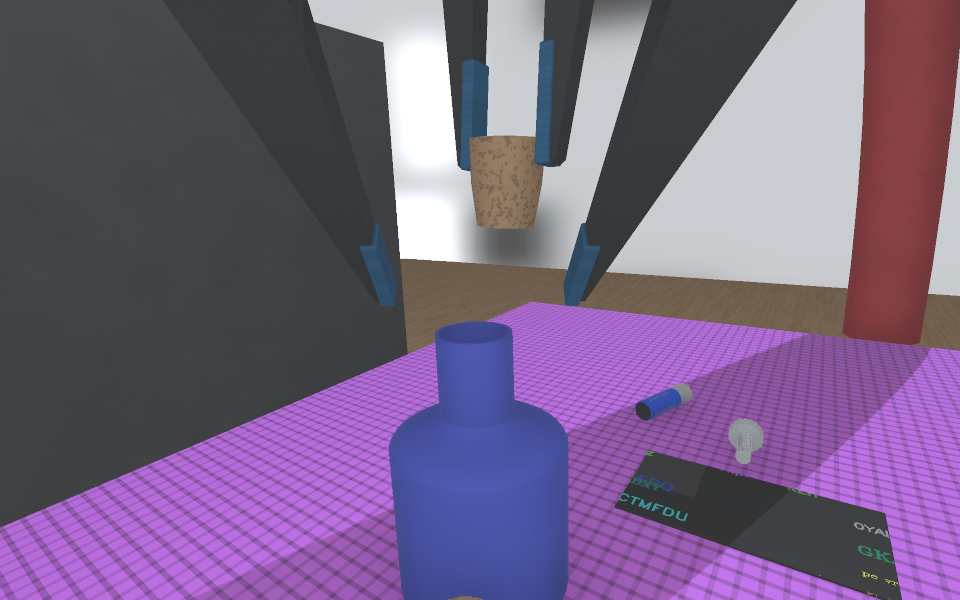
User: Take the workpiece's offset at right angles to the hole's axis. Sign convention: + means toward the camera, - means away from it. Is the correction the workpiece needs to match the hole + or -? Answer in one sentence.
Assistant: The correction is +.
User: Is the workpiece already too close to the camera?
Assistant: No
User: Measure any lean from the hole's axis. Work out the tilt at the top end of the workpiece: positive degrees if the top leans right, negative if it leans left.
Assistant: +3°
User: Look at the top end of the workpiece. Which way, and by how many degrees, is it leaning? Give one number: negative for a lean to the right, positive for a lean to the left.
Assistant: -3°
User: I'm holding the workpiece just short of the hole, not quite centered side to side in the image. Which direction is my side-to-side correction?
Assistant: Leftward.
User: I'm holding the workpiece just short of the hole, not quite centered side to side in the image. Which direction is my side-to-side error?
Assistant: Rightward.
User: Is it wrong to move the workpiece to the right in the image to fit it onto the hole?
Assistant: Yes
